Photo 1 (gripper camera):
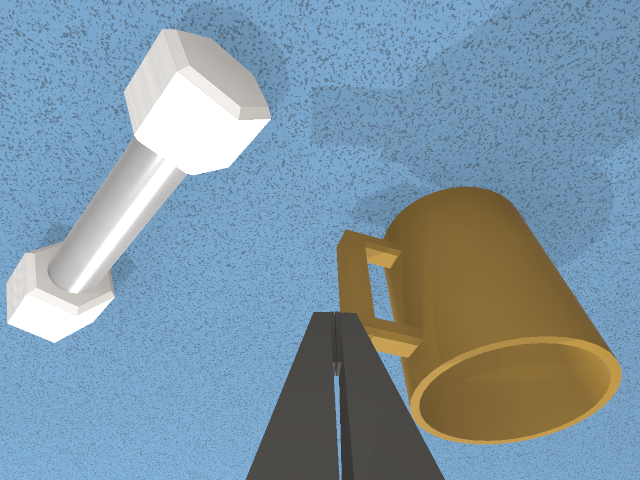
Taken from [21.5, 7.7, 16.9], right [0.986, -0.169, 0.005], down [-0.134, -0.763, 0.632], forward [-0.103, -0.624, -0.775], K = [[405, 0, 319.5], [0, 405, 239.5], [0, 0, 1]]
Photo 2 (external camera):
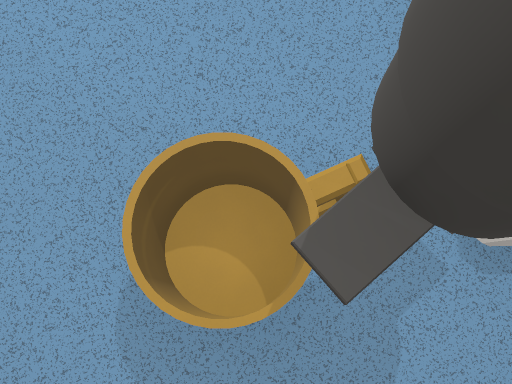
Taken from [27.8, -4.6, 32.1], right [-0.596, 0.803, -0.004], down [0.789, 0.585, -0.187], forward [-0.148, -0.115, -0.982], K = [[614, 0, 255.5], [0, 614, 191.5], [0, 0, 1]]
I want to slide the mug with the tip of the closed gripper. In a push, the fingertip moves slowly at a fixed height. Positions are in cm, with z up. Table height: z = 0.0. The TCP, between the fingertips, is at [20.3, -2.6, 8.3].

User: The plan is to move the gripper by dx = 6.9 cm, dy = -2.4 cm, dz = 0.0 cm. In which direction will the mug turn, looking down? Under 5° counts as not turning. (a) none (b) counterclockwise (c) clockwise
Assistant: c

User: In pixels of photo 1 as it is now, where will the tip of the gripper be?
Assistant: [543, 339]

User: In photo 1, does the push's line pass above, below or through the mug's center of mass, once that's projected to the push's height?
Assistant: Above it
